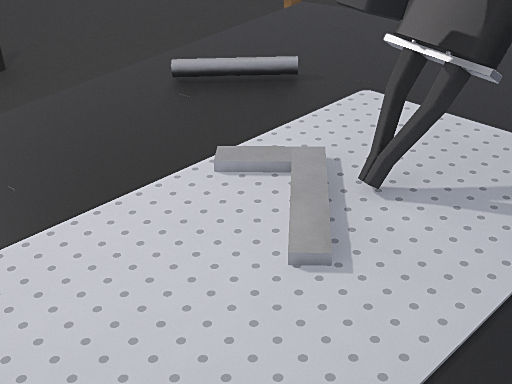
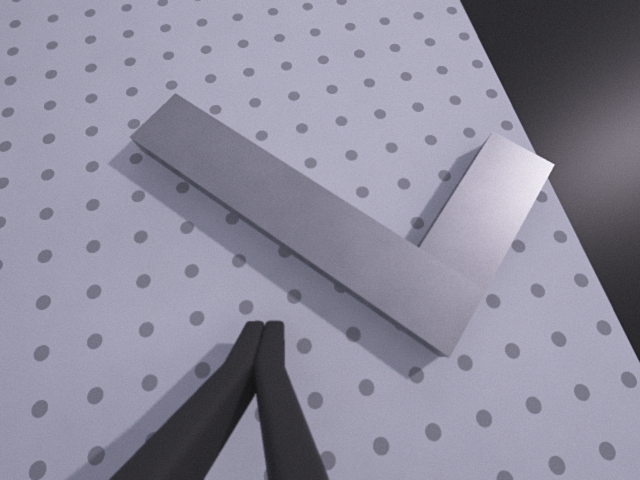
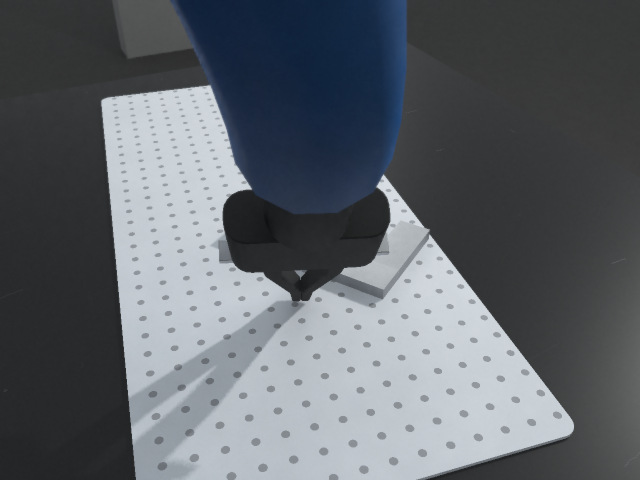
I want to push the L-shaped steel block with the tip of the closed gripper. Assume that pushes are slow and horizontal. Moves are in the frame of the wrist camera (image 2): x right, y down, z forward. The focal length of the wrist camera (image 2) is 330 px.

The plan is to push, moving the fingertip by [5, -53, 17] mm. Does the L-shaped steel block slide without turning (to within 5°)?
No
